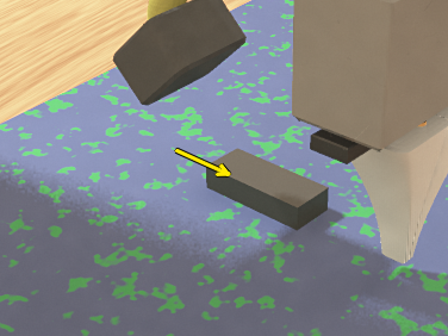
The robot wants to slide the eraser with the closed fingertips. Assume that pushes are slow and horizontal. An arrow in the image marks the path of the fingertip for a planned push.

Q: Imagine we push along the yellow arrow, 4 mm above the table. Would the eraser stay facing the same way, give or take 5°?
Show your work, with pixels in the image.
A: The push goes from [176, 150] to [227, 173].
In the image, it goes mostly right.
The center of mass is at [266, 187].
The push's line passes through the center of mass.
Pushing right, through the center of mass, slides it with almost no turn.
Answer: Yes.
